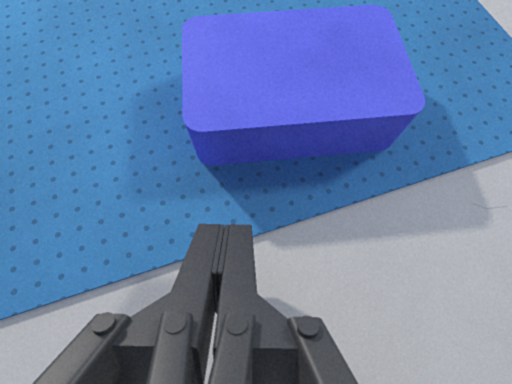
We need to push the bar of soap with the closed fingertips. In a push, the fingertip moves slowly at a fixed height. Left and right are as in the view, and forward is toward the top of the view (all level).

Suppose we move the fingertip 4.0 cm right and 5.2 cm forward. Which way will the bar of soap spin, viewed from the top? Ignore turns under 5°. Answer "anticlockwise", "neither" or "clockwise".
anticlockwise
